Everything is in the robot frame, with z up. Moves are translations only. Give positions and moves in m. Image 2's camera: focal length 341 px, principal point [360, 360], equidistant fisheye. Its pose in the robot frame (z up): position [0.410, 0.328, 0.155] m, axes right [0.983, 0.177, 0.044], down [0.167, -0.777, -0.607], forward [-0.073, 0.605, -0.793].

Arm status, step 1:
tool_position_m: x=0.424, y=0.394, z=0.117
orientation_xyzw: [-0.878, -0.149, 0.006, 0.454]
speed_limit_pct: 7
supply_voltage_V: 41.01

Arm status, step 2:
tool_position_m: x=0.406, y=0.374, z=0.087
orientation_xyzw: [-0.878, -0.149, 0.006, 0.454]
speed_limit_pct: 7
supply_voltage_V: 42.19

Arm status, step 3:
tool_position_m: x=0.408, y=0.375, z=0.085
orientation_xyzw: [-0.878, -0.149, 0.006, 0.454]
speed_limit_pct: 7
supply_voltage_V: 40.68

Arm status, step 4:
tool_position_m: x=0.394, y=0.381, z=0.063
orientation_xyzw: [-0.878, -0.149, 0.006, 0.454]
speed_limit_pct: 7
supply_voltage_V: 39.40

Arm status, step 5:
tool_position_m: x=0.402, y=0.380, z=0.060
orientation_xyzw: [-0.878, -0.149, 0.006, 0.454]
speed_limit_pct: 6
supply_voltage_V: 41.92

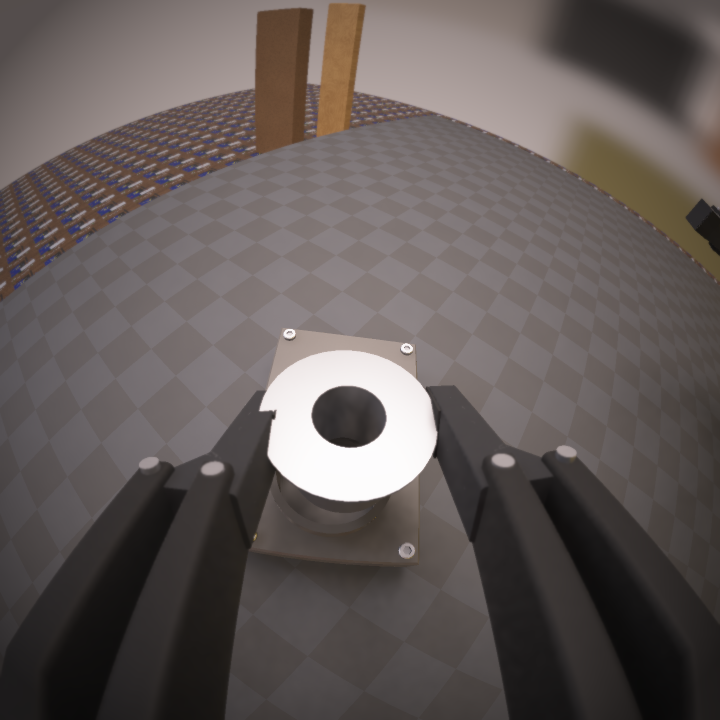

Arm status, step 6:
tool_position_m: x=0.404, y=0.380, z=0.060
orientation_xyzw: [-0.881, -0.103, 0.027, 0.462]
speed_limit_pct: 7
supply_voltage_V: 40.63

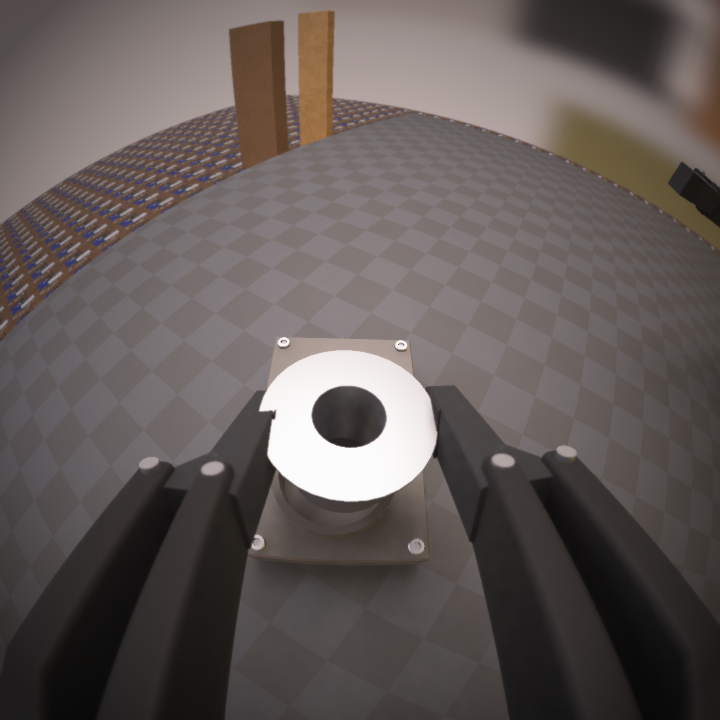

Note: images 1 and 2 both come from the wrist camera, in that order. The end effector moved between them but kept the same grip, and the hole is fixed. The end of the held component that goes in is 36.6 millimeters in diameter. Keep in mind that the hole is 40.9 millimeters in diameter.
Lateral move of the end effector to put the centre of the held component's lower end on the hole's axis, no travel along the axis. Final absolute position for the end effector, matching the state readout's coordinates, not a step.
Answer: x=0.400, y=0.379, z=0.060

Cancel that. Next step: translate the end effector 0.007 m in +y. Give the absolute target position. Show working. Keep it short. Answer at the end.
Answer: Now at x=0.404, y=0.380, z=0.060
Move by x=0.000, y=0.007, z=0.000
x: 0.404 + 0.000 = 0.404
y: 0.380 + 0.007 = 0.387
z: 0.060 + 0.000 = 0.060
So: x=0.404, y=0.387, z=0.060
